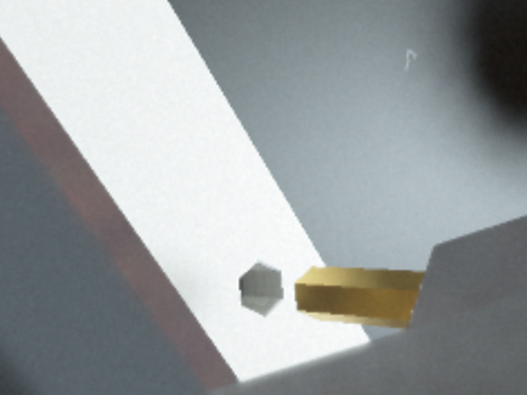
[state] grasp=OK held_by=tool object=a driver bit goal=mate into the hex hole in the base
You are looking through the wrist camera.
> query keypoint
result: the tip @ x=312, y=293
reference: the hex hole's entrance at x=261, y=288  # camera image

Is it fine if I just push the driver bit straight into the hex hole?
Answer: Yes. It's lined up and straight, so slide it straight in.
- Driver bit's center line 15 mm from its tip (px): x=391, y=298
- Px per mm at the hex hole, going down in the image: 7.3
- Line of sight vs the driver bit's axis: 39°
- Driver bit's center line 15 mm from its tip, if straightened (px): x=391, y=299
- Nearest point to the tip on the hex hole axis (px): x=312, y=293
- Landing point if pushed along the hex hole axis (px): x=261, y=289
